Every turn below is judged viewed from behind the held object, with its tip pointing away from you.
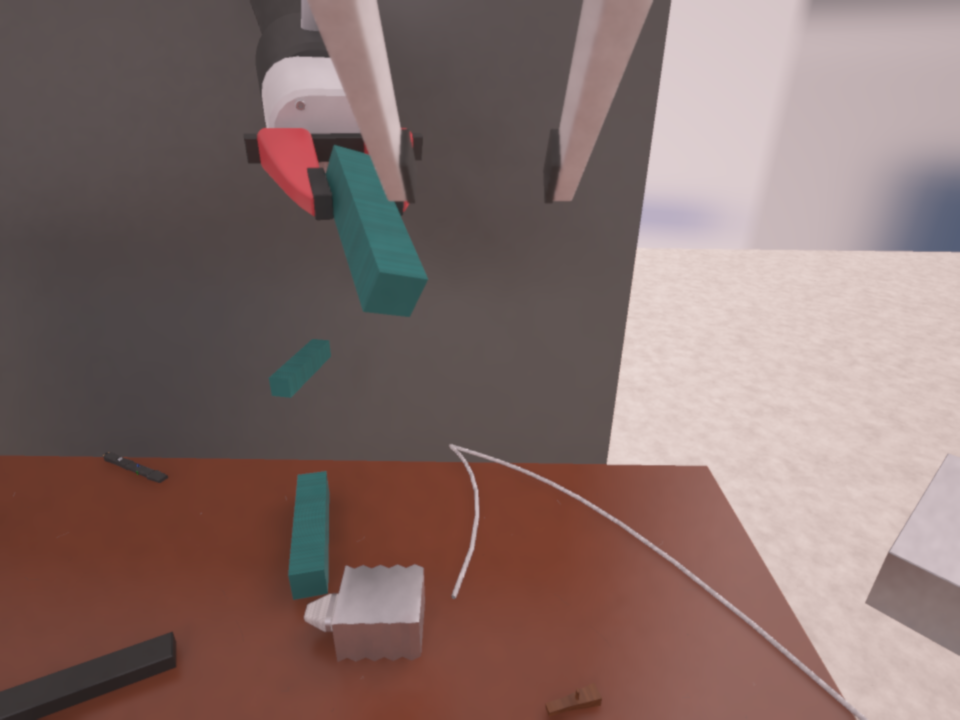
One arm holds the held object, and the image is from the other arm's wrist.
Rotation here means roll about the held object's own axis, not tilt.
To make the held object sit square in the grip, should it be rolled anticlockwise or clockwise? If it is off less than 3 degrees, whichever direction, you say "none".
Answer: Clockwise
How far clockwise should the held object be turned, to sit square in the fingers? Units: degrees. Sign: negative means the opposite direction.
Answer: 18
